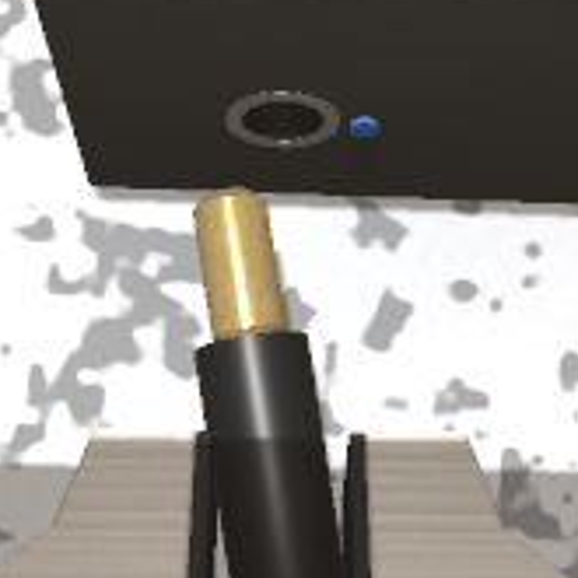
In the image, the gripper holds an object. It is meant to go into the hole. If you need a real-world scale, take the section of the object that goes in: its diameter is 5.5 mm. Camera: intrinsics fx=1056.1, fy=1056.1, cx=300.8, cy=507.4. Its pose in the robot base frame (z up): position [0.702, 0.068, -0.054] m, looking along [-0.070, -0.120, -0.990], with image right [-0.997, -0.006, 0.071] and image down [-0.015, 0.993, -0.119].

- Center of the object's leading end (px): (227, 196)
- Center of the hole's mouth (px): (283, 121)
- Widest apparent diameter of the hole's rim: 83 px
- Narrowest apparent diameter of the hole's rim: 40 px
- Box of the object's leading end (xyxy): [202, 187, 253, 205]
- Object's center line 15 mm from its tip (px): (259, 398)
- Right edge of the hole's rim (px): (324, 122)
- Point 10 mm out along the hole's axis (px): (281, 258)
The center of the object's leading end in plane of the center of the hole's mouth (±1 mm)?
No
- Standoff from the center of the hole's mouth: 4 mm
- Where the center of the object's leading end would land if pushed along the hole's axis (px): (228, 145)
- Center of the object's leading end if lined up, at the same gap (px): (282, 175)
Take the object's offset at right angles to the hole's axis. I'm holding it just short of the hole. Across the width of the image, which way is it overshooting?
To the left.
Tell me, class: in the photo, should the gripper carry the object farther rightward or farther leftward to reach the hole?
It should carry it farther rightward.
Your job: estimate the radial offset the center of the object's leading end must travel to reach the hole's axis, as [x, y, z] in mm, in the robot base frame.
[-3.8, 0.0, 4.0]
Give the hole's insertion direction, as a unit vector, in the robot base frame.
[0.00, -1.00, 0.00]
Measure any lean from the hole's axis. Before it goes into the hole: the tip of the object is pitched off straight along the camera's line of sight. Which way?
Toward the lens
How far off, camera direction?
4 mm too far from the camera.
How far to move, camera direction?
4 mm toward the camera.
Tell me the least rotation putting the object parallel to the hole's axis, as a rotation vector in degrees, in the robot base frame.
[6, 0, -10]
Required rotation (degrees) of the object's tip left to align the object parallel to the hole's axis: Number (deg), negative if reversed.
-9.6
